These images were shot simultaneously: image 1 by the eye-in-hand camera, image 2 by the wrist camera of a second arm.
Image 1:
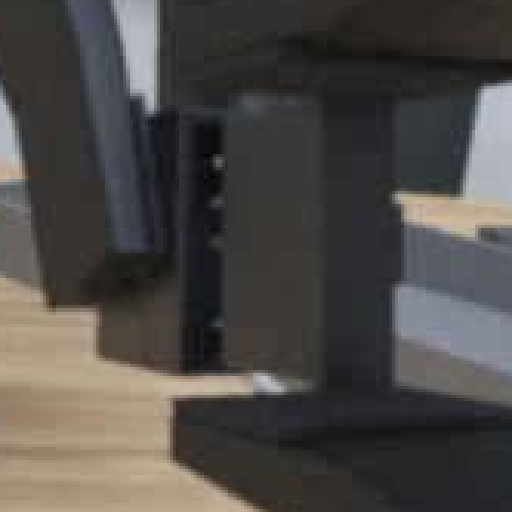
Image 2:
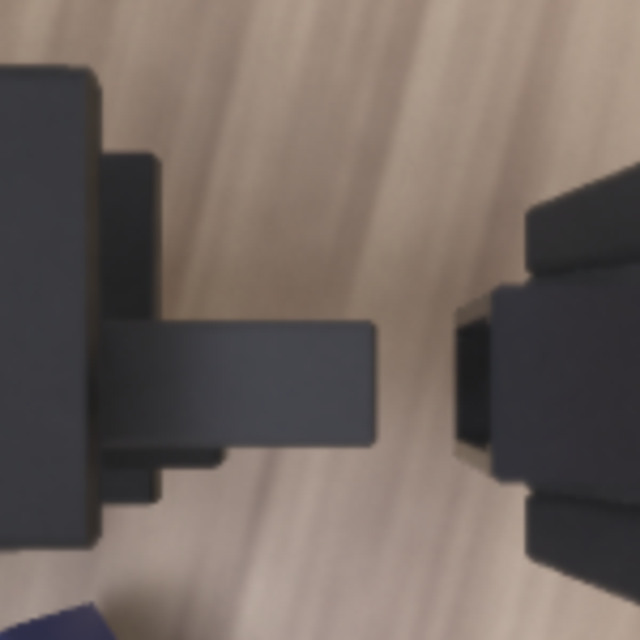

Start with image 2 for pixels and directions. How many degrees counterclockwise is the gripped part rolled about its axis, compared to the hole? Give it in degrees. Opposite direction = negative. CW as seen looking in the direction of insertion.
0
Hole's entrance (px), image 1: [224, 242]
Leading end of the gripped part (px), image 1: [251, 242]
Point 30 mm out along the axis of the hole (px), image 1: [395, 243]
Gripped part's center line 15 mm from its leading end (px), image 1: [334, 243]
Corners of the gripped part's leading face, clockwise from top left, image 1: [221, 119], [281, 122], [281, 363], [220, 366]
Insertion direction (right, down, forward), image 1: [-0.39, 0.01, 0.92]
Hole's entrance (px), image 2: [470, 383]
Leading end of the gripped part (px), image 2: [371, 383]
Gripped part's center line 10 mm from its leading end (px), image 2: [199, 383]
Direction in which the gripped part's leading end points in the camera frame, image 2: [1.00, 0.00, 0.09]
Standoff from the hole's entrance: 5.9 mm
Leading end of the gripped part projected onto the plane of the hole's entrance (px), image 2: [470, 383]
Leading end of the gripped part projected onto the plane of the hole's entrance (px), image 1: [224, 242]
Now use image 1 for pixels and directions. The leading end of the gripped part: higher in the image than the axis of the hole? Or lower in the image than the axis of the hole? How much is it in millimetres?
0.0 mm
